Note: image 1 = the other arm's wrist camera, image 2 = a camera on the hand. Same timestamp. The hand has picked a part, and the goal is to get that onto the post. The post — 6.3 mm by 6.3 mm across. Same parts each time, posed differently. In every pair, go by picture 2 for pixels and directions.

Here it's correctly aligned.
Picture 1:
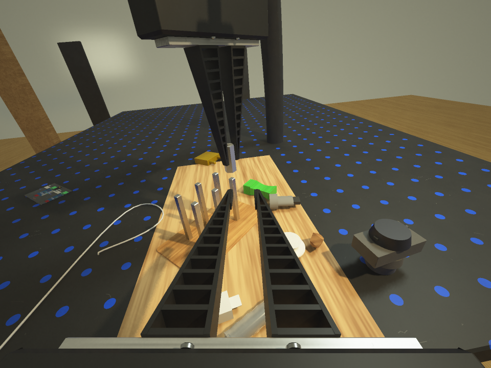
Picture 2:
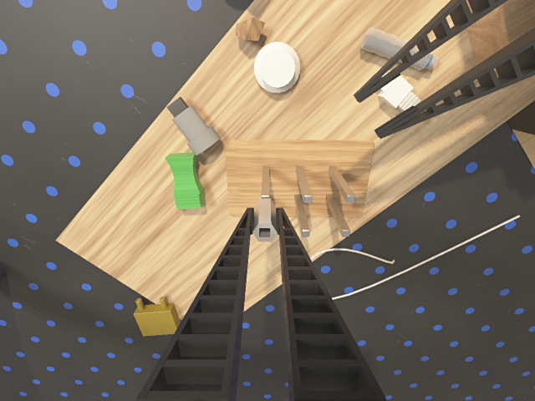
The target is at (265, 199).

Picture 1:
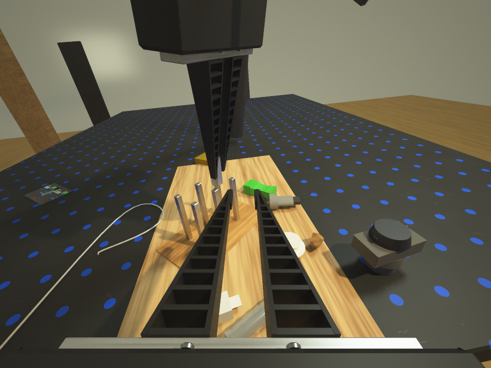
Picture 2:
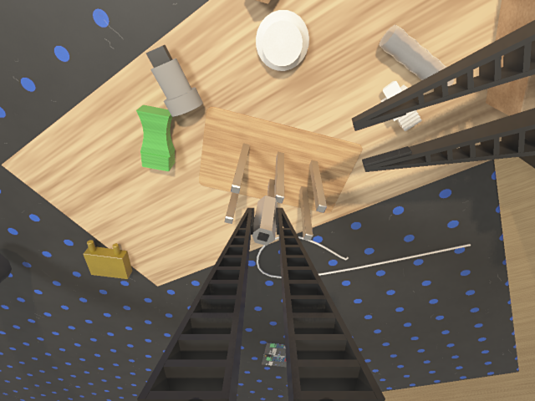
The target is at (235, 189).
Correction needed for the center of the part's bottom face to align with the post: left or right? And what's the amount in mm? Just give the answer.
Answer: left, 24.7 mm
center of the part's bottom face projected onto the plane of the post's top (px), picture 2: (268, 200)
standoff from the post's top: 4.0 mm
